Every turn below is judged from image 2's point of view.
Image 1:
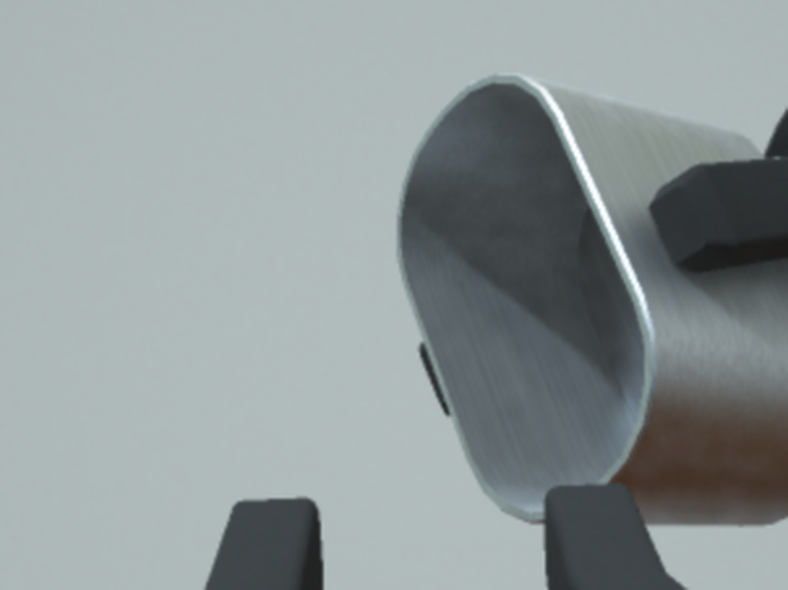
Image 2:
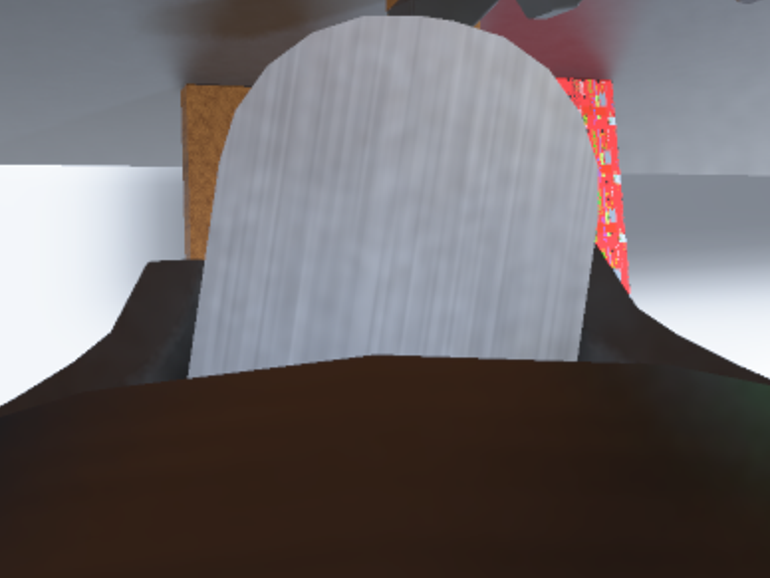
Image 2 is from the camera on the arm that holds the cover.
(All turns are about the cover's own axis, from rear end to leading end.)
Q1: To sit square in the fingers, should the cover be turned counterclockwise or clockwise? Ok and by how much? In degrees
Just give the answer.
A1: counterclockwise, 11°
